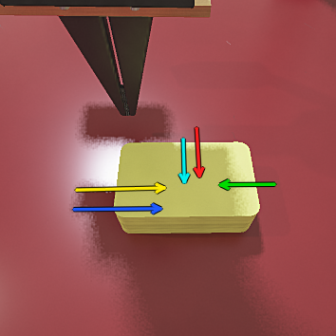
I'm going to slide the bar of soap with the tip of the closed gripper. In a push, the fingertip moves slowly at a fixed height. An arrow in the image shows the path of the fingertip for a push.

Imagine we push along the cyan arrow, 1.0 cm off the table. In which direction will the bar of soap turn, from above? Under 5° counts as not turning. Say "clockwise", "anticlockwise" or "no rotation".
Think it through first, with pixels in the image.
The push goes from (183, 139) to (184, 182).
In the image, it goes mostly down.
The center of mass is at (185, 187).
The push's line passes through the center of mass.
Pushing down, through the center of mass, slides it with almost no turn.
Answer: no rotation
